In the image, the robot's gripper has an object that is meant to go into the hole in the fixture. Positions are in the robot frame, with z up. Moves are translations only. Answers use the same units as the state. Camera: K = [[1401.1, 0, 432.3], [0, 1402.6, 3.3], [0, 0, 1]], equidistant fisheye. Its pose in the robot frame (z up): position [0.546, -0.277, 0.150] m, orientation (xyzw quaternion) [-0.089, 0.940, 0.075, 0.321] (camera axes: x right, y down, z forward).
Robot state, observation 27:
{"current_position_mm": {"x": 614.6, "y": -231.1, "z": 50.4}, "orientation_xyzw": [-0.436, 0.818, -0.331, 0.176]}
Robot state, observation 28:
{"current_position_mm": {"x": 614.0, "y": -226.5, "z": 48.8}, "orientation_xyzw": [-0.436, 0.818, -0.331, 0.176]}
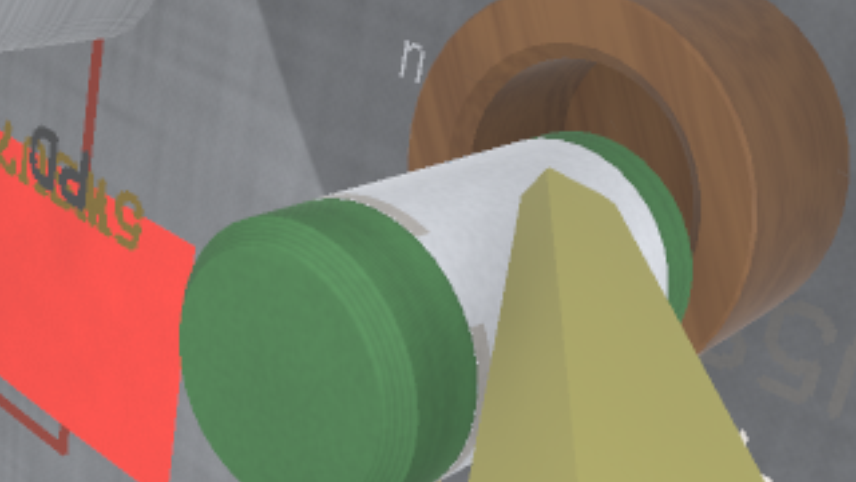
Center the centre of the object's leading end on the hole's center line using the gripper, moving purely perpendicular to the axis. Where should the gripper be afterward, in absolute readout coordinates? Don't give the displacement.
{"x": 619.9, "y": -230.5, "z": 48.8}
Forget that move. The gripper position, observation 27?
{"x": 614.6, "y": -231.1, "z": 50.4}
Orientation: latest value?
[-0.436, 0.818, -0.331, 0.176]
